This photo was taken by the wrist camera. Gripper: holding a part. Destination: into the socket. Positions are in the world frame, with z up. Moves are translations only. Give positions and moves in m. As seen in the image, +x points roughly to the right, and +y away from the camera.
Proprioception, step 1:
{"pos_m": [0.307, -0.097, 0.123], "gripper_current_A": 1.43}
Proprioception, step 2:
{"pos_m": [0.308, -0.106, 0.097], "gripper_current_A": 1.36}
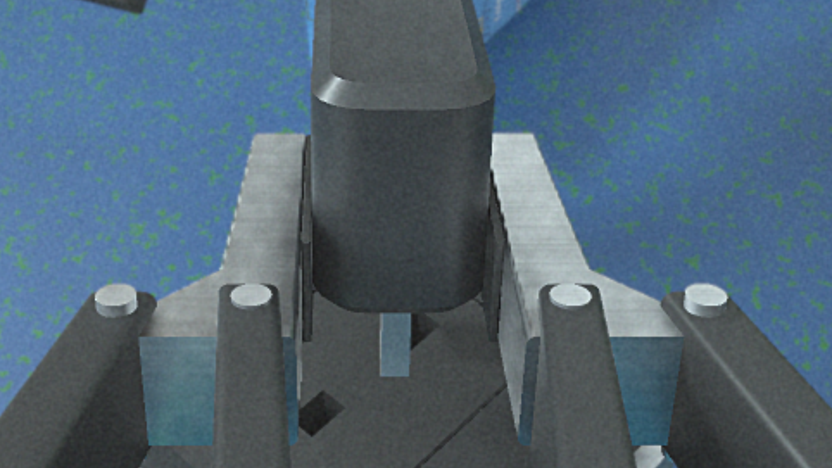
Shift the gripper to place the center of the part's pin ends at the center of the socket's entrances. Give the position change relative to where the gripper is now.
[-0.004, 0.000, -0.012]
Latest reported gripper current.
1.36 A
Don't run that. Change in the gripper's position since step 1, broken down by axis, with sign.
[0.001, -0.009, -0.026]
